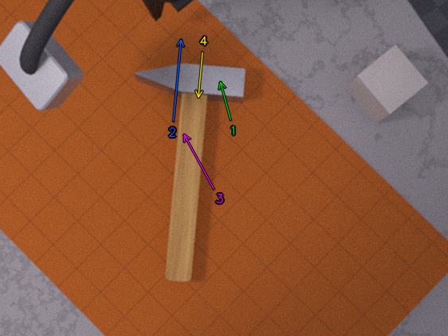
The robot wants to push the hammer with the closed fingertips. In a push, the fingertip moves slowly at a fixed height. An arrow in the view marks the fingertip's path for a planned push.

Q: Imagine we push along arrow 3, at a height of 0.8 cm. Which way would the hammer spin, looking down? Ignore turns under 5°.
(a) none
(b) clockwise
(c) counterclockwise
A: b
